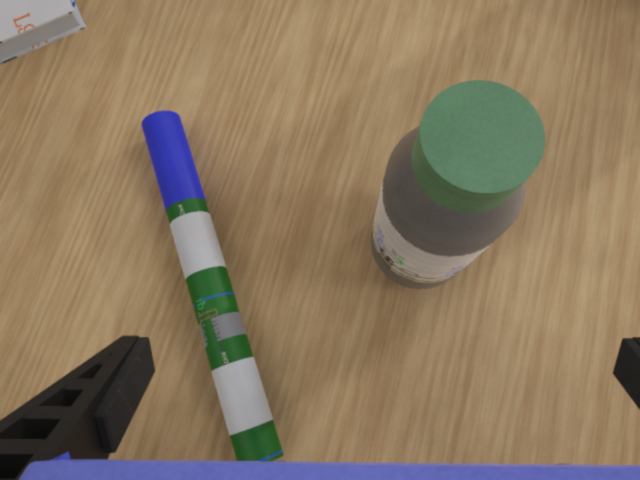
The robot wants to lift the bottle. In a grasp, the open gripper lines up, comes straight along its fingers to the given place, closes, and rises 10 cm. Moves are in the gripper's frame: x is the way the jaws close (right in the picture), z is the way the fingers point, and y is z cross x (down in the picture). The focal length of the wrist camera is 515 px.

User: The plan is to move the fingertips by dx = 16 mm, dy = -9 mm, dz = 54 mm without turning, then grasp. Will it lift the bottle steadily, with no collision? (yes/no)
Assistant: yes

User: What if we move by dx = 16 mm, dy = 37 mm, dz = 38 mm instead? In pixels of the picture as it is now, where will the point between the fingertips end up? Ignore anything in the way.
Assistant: (418, 373)

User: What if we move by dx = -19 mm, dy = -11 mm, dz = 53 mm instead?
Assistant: (307, 221)

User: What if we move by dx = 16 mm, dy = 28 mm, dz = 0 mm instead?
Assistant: (440, 446)
